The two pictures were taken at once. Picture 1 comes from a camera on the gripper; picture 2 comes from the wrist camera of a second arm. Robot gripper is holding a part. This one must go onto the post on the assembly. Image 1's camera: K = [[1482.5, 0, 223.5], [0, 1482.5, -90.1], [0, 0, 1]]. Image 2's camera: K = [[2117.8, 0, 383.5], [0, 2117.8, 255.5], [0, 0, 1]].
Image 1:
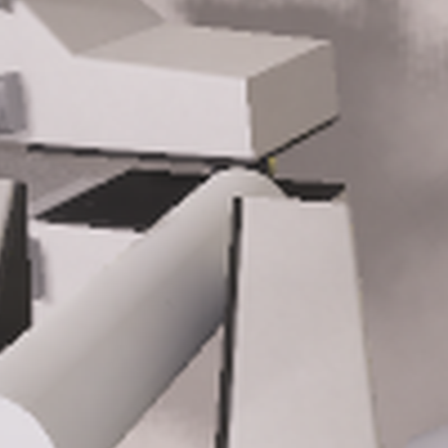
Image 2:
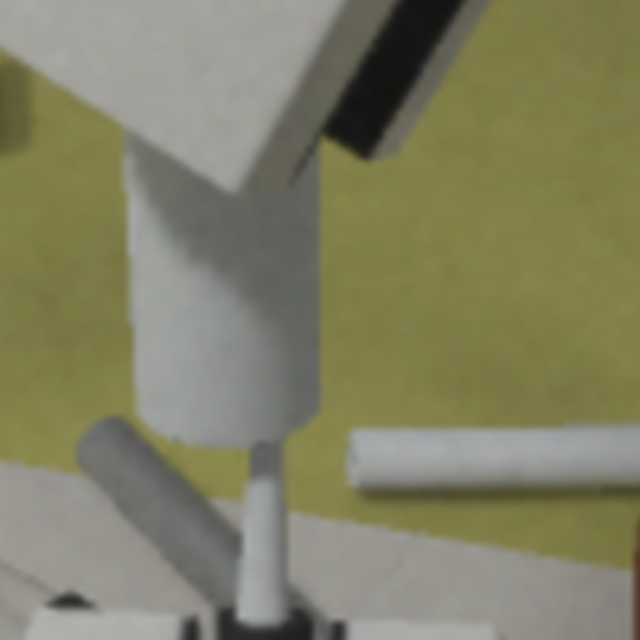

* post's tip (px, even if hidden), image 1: (237, 237)
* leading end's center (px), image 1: (244, 219)
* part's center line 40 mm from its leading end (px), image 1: (72, 386)
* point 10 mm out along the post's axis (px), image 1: (235, 271)
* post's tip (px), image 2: (267, 438)
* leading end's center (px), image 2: (229, 406)
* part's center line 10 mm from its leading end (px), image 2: (225, 242)
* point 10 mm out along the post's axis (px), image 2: (272, 261)
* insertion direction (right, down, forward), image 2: [-0.03, 0.99, 0.11]
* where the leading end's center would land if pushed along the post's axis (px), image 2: (229, 434)
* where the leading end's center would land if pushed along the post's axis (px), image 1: (244, 214)

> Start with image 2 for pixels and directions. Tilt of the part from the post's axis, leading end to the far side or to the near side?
far side

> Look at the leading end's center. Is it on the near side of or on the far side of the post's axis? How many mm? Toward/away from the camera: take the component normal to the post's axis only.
far side, 1.1 mm

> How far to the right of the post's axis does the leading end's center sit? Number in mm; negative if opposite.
-2.2

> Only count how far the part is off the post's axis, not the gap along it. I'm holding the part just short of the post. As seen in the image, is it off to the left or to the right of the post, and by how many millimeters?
To the left, 2.2 mm
